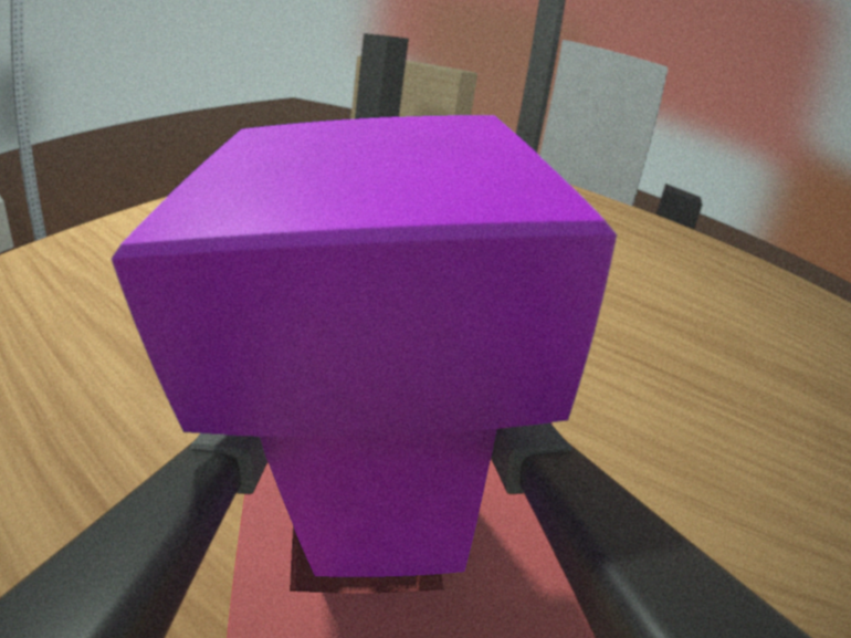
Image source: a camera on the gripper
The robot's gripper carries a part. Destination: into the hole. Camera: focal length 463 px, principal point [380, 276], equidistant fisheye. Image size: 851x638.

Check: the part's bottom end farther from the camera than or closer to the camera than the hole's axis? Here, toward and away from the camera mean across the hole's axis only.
Farther
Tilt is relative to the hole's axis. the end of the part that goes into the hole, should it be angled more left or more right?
left
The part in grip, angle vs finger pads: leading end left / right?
Right
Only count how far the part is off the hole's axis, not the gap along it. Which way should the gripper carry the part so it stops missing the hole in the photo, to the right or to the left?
It should carry it to the left.
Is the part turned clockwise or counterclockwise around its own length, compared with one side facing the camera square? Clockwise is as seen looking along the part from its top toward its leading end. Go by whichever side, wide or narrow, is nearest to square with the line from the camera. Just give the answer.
Clockwise
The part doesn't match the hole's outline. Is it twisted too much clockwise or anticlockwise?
clockwise
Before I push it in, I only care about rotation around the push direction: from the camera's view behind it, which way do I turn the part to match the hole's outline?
Counterclockwise
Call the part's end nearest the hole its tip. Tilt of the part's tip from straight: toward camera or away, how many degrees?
Away, 3°
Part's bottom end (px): [388, 514]
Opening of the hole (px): [364, 529]
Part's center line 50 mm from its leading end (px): [377, 374]
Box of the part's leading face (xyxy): [315, 457, 464, 575]
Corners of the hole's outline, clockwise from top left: [296, 471], [424, 474], [444, 589], [289, 591]
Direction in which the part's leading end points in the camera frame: [0.05, 0.85, 0.52]
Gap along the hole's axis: 4.3 mm
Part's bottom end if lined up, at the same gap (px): [365, 521]
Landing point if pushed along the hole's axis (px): [386, 522]
